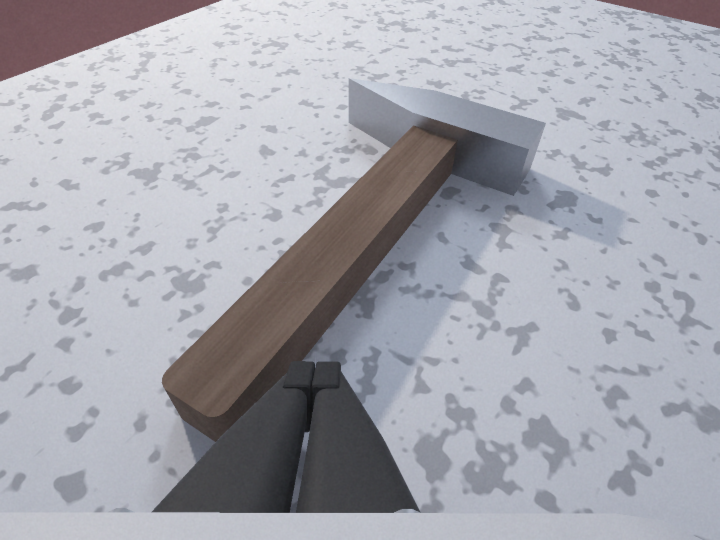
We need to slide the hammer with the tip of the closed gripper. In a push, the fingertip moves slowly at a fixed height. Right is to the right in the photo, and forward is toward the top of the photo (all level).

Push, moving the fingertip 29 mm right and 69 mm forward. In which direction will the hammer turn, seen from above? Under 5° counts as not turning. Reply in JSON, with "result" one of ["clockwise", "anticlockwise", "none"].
{"result": "none"}

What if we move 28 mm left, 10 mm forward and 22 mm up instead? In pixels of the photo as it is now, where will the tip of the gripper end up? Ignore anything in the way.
(210, 306)

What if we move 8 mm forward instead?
(317, 357)
